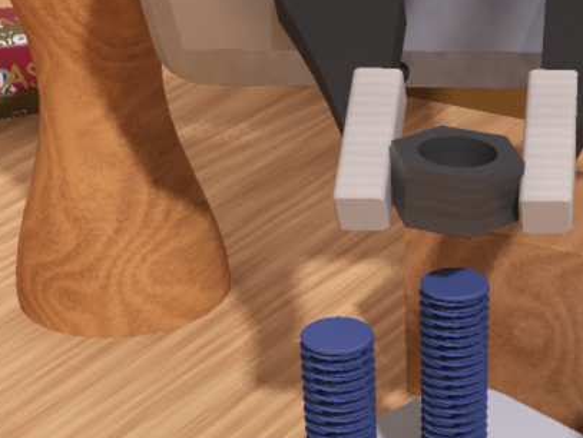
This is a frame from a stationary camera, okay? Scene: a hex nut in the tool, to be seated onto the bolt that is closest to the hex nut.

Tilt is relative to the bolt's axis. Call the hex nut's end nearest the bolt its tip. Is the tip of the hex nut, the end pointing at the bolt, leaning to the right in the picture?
No
